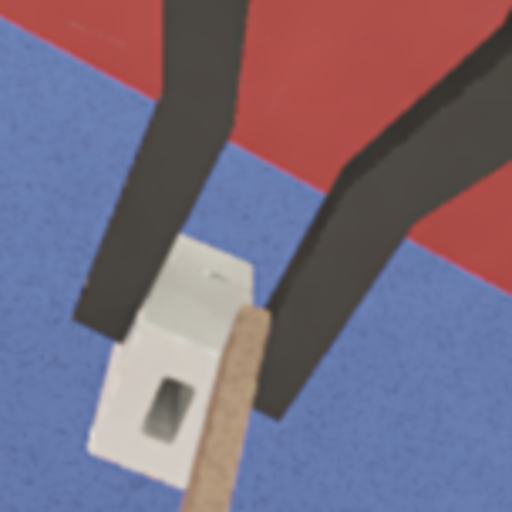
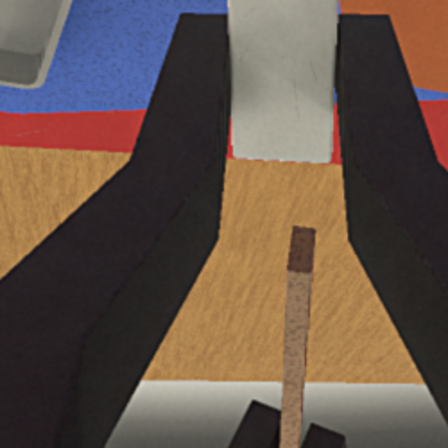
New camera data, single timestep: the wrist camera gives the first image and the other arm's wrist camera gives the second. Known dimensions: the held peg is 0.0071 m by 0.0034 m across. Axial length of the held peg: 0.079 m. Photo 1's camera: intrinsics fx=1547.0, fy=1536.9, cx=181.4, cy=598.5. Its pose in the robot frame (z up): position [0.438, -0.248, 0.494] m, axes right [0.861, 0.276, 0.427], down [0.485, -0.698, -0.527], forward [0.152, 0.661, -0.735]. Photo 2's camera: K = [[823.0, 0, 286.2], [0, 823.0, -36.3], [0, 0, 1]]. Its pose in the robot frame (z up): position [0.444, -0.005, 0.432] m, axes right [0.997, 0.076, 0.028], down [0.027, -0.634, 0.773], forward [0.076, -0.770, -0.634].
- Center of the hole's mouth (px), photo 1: (167, 410)
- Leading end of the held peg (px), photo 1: (245, 335)
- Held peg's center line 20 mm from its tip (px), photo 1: (222, 429)
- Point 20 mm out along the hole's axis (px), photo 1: (157, 479)
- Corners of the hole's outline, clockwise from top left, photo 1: (163, 373), (198, 388), (172, 447), (137, 433)
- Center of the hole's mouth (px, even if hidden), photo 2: (286, 122)
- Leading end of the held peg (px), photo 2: (301, 249)
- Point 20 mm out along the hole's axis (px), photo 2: (285, 220)
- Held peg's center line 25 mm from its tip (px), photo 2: (296, 339)
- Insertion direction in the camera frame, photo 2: [0.01, -0.88, -0.48]
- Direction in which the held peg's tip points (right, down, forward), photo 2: [0.02, -0.78, -0.62]
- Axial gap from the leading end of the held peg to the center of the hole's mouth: 9.7 mm
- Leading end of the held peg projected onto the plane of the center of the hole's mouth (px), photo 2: (302, 196)
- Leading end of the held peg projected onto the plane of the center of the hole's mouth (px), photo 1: (246, 307)
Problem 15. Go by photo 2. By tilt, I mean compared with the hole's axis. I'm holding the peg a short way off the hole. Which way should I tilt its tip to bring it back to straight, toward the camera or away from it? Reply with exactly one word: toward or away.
away
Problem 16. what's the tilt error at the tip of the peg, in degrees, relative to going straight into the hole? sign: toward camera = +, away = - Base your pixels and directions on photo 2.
+10.3°
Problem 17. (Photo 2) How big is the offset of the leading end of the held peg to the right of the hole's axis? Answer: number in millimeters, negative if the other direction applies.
2.5
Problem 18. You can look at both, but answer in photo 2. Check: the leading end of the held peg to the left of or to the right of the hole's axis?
Right
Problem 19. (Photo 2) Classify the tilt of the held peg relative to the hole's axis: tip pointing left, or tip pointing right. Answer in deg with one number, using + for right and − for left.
1.0
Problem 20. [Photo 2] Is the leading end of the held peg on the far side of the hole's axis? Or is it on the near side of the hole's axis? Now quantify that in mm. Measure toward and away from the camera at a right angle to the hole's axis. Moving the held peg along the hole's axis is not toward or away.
15.2 mm to the near side
